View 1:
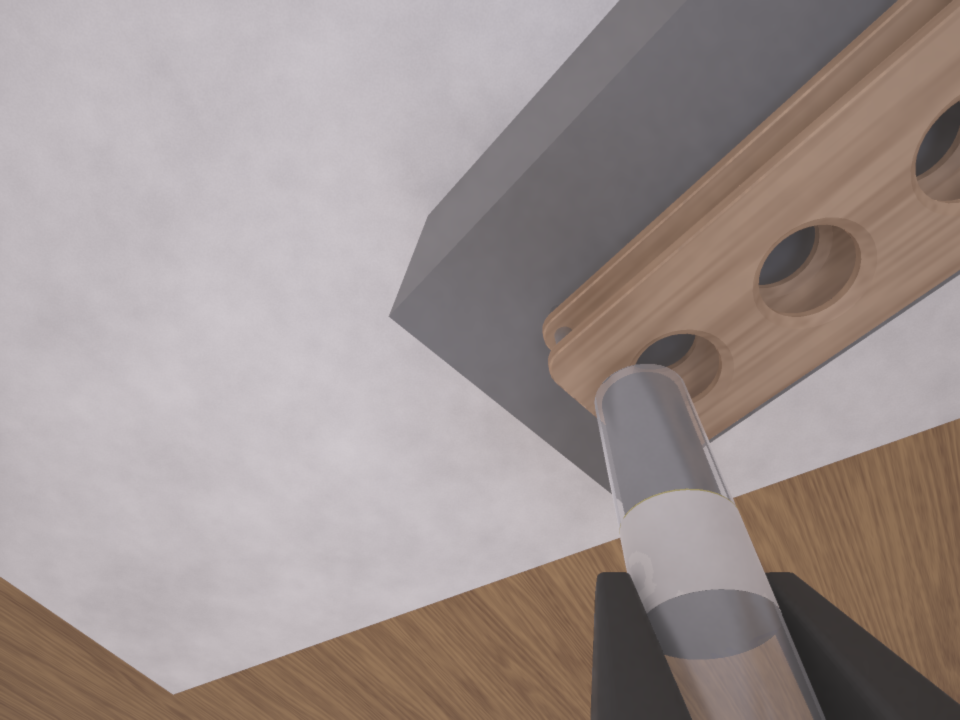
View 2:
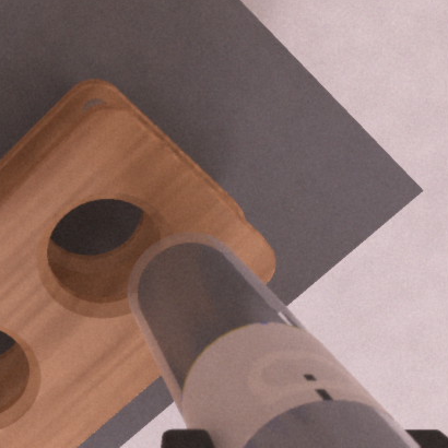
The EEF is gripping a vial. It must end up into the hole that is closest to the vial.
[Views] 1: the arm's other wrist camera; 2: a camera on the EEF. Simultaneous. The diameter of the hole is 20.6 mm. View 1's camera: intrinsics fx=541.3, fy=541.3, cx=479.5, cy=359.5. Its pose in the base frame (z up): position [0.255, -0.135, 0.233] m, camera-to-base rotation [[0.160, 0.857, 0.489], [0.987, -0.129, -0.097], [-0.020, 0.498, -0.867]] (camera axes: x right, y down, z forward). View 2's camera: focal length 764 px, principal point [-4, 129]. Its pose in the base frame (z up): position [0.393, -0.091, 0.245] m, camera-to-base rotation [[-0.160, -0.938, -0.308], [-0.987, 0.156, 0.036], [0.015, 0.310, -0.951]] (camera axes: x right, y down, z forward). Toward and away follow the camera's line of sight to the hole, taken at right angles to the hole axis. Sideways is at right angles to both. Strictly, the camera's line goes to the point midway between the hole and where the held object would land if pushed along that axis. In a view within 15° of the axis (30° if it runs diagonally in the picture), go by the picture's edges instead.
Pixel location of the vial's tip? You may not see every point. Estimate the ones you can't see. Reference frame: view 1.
[639, 396]
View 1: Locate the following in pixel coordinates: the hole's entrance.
[679, 376]
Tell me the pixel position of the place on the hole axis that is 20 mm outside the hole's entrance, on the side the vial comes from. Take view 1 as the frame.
[709, 429]
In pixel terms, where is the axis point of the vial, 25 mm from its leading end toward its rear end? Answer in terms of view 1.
[666, 486]
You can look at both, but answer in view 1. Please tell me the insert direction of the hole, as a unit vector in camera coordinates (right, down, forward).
[0.02, -0.50, 0.87]
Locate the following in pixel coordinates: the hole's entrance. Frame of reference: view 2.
[106, 257]
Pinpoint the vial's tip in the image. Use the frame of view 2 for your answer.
[185, 286]
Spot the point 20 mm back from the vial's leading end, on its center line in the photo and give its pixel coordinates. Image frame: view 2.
[224, 344]
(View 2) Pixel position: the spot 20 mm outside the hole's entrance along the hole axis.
[126, 319]
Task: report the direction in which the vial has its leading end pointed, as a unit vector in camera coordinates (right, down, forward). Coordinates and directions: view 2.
[-0.03, -0.20, 0.98]
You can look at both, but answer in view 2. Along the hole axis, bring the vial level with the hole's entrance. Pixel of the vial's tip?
[171, 259]
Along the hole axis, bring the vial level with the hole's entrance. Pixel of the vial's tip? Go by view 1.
[629, 374]
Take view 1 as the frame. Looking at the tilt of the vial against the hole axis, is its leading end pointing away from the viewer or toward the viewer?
Toward
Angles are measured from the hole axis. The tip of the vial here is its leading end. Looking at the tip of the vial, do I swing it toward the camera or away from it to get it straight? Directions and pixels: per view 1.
Away
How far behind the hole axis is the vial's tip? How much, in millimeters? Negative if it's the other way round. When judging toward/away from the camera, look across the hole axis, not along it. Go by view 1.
-6
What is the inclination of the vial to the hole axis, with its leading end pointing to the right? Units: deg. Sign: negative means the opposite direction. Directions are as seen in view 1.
4
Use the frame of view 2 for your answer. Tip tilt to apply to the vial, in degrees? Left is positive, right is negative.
-4°
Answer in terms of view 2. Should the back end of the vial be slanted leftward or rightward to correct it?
It should be slanted leftward.
